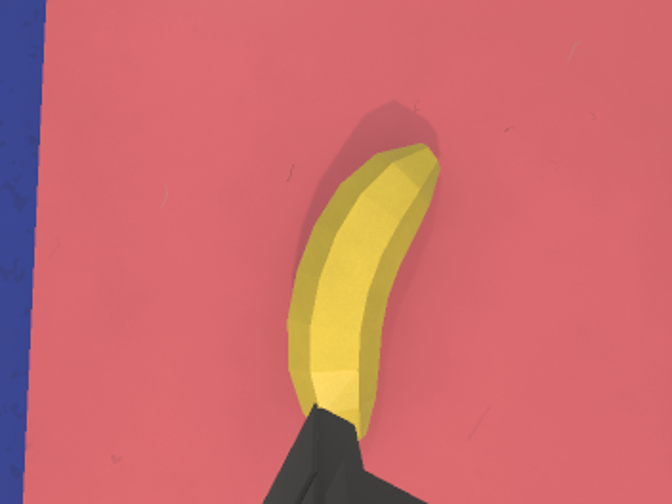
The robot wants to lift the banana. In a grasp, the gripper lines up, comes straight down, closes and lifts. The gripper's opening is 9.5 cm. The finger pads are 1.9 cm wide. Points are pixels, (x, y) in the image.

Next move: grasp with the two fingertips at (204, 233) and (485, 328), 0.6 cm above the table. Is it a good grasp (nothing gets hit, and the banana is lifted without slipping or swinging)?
Yes.
